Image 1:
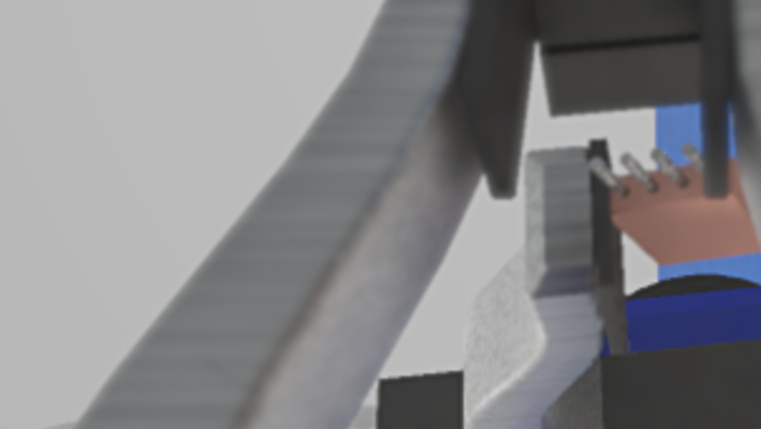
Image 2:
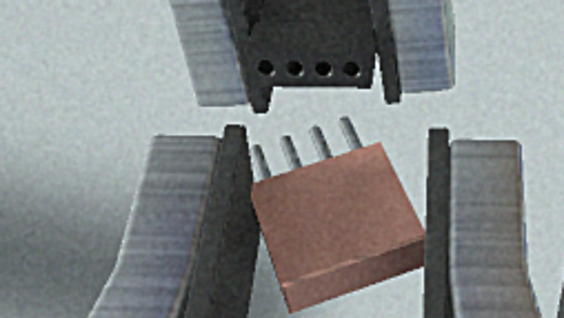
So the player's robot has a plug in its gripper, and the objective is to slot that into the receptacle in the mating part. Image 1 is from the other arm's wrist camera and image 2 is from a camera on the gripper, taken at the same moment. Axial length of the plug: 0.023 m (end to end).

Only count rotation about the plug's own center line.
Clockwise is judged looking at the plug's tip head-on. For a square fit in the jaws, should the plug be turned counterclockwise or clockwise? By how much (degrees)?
7.1° counterclockwise

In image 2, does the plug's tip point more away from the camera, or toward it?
Away

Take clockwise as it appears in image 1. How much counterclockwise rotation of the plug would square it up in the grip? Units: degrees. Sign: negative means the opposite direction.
7.1

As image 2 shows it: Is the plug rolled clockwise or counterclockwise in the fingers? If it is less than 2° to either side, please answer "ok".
Counterclockwise

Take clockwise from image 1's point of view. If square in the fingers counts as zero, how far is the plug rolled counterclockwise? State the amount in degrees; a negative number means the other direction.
-7.1
